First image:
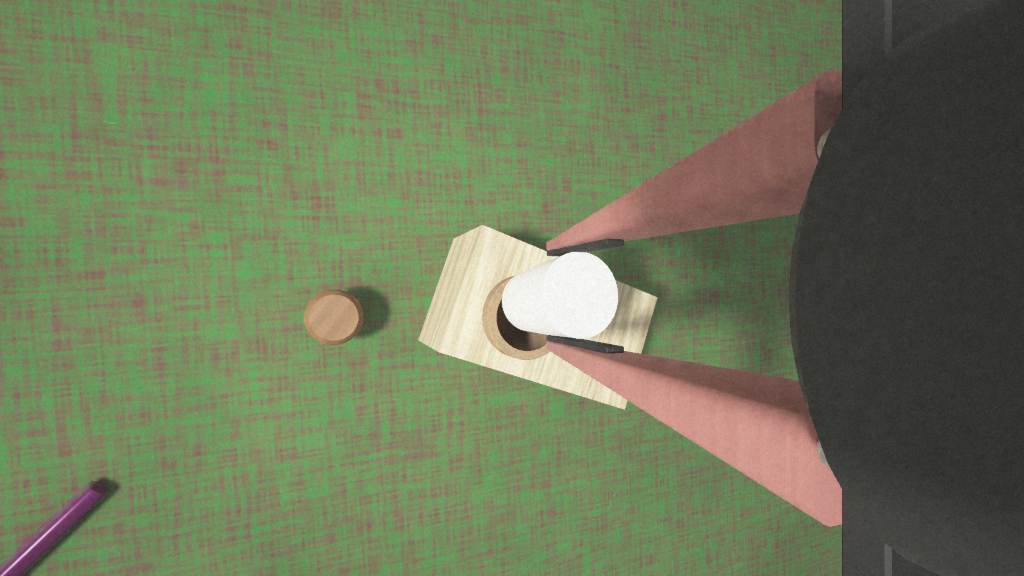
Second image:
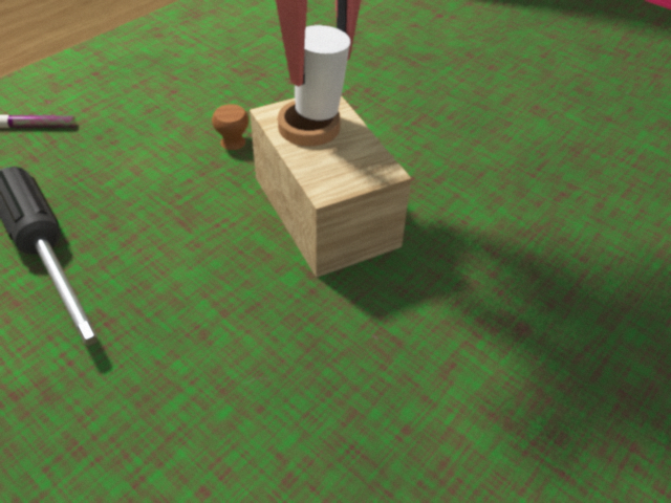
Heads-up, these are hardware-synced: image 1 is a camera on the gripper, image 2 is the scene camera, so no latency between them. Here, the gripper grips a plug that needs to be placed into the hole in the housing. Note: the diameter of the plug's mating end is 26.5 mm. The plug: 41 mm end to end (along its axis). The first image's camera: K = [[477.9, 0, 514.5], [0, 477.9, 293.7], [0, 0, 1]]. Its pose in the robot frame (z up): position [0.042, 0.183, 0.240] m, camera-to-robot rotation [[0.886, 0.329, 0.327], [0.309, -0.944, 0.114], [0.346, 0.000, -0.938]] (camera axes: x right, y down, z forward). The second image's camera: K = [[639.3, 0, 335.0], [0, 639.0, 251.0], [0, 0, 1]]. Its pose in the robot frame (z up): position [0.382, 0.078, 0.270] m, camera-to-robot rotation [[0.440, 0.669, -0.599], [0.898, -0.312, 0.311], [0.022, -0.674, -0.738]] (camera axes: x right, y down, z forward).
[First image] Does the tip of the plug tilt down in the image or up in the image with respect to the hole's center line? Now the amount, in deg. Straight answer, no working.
Down, 4°
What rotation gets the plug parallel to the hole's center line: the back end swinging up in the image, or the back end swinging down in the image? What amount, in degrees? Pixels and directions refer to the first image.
Down, 4°
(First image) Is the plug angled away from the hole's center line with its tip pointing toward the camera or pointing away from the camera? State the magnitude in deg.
Toward, 1°
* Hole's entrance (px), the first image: (528, 317)
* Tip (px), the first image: (530, 301)
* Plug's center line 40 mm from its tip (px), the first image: (579, 295)
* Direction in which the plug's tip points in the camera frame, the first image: [-0.37, 0.06, 0.93]
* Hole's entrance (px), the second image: (309, 115)
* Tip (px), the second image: (317, 107)
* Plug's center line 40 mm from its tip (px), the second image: (322, 40)
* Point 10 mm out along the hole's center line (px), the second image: (308, 100)
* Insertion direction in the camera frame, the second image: [-0.02, 0.67, 0.74]
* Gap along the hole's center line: 0.002 m
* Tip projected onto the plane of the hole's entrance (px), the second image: (317, 110)
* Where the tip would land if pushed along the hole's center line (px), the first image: (527, 301)
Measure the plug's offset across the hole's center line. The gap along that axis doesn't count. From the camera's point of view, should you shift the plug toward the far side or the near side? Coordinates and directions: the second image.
The near side
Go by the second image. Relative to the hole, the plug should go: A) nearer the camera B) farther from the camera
A
